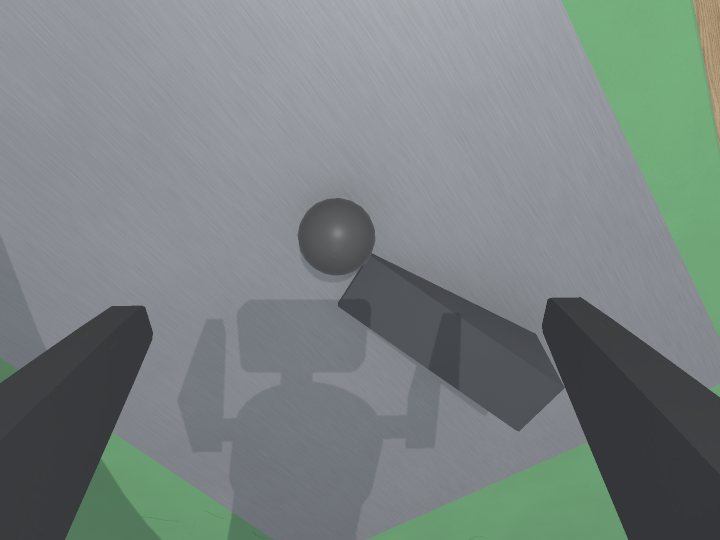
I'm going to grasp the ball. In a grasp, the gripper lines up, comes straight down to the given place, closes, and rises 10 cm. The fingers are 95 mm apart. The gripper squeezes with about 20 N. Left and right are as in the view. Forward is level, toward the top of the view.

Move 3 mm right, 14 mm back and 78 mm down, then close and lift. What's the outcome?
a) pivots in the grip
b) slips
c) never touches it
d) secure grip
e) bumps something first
d

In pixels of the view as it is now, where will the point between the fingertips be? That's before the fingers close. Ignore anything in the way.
(359, 229)

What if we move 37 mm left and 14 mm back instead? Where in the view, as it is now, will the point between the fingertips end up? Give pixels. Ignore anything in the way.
(201, 362)

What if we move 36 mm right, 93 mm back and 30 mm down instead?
(442, 462)

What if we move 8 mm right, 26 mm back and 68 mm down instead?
(372, 267)

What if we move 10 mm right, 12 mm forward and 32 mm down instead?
(383, 218)
